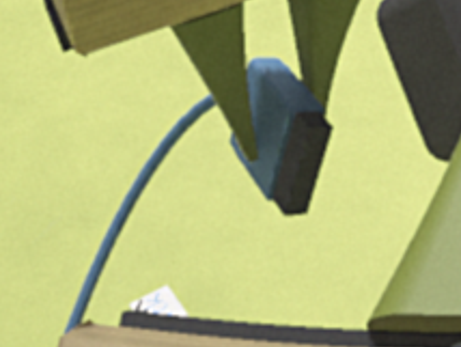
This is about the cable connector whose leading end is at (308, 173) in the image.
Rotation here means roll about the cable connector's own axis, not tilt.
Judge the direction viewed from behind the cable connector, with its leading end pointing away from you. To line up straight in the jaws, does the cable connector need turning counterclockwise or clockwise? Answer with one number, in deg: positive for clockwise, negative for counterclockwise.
22
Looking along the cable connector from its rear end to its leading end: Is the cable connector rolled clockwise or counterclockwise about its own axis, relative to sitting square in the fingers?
Counterclockwise
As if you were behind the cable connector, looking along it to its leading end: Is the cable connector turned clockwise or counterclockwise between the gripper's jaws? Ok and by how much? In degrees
Counterclockwise, 22 degrees
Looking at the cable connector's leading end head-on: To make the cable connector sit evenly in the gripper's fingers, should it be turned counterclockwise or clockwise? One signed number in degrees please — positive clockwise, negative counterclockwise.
-22
